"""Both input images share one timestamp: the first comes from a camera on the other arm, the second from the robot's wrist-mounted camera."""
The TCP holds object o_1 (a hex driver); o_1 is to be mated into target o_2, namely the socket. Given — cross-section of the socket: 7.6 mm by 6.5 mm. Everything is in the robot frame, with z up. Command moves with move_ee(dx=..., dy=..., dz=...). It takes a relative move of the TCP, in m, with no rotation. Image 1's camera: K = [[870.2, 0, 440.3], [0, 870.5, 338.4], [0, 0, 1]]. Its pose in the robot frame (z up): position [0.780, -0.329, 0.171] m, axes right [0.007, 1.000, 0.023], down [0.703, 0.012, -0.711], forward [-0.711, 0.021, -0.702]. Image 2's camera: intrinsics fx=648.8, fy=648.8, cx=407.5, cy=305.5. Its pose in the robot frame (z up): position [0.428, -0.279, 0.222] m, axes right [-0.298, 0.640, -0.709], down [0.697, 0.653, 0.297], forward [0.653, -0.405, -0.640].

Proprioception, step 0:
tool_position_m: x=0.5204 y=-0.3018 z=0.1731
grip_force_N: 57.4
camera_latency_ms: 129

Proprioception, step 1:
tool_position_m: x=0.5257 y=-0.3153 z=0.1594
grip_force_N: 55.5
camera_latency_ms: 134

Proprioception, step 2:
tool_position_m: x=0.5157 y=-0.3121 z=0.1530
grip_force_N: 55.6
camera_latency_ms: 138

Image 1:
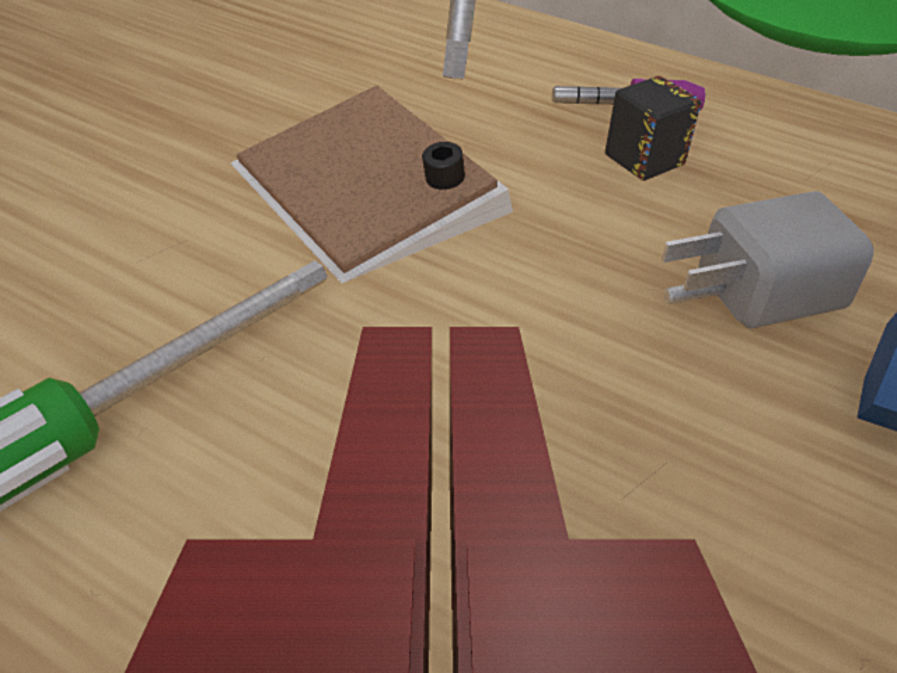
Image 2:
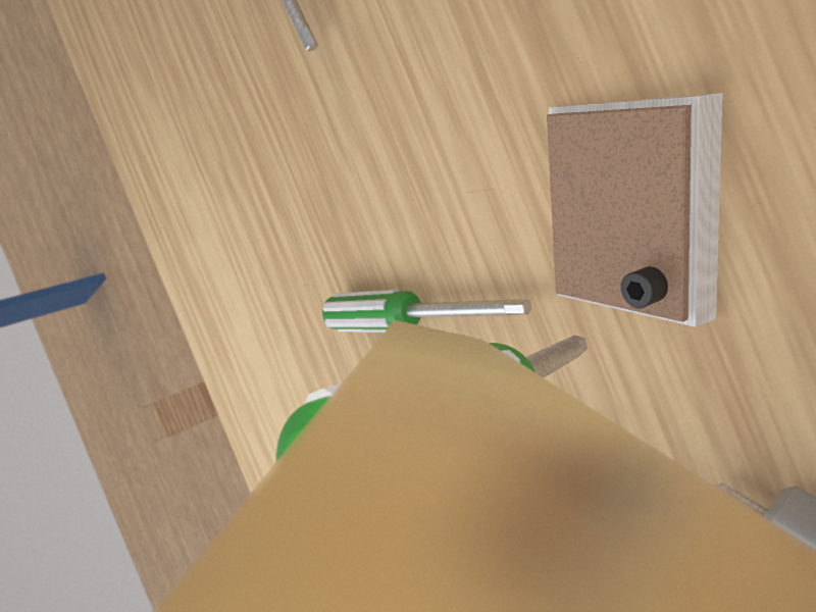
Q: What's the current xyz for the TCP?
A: x=0.5157 y=-0.3121 z=0.1530

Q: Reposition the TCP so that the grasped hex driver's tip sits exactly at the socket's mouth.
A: move_ee(dx=-0.0103, dy=-0.0023, dz=-0.0310)

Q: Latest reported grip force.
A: 55.6 N

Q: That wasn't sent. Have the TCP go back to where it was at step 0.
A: move_ee(dx=0.0047, dy=0.0103, dz=0.0201)
